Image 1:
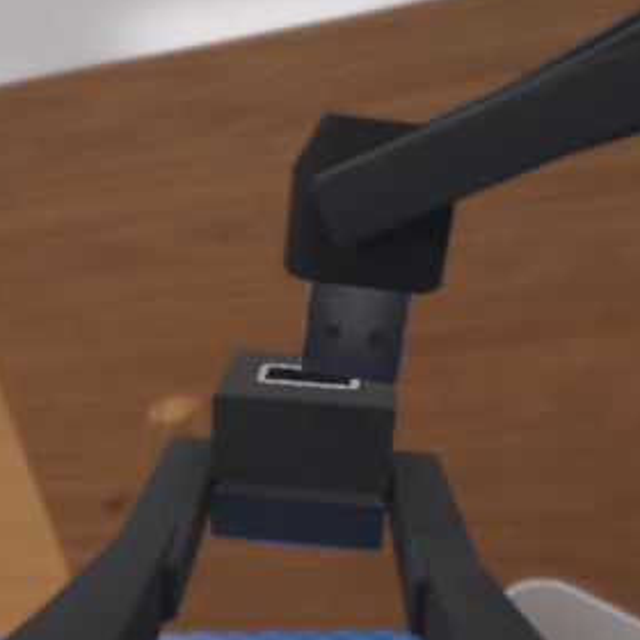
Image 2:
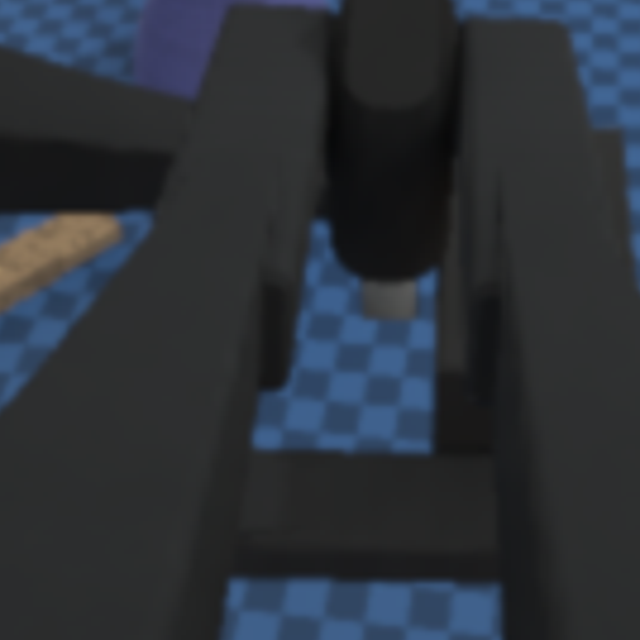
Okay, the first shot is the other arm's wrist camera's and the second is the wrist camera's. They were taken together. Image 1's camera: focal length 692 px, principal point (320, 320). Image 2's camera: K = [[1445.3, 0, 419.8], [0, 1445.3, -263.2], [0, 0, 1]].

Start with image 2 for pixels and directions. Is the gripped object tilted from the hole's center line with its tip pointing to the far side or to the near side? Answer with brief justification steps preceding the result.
If it were straight, the gripped object would be seen about 31° from end-on
It's seen about 28° from end-on
Its back end leans 31 - 28 = 3° to the near side, so its tip points to the far side
So: far side
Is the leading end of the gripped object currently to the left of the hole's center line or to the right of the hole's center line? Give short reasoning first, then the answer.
Tip at (391, 250), hole at (536, 238)
Gap along the axis ≈ 6.4 mm
Pushed straight in, it lands at (391, 292)
Its miss has a component of 140.9 px left
Scale that way ≈ 11.63 px/mm
Offset = 140.9 / 11.63 = 12.1 mm
So: left
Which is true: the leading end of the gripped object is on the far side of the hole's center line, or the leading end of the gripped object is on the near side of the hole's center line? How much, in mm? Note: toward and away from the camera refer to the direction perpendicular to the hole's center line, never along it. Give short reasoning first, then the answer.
Image 2: tip at (391, 250), hole at (536, 238)
Image 1: tip at (348, 371), hole at (308, 376)
Let g be the gap along the axis, d the offset away from image 2's camera, and s the offset to the right in image 2
s ≈ -12.1 mm
In image 2 it looks -2.8 mm out along the axis: 0.53 g + 0.84 d + 0.07 s = -2.8
In image 1 it looks 0.8 mm out along the axis: 0.92 g + 0.05 d + 0.39 s = 0.8
Solving: g = 6.3 mm, d = -6.3 mm
So: near side, 6.3 mm
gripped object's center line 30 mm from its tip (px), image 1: (382, 120)
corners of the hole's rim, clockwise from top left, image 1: (269, 366), (351, 373), (351, 386), (264, 379)
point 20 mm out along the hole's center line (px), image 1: (317, 239)
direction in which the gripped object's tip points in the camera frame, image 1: [-0.11, 0.94, 0.32]
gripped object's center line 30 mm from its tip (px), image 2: (394, 28)
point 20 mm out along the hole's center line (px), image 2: (554, 97)
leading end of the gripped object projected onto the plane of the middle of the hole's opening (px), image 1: (344, 418)
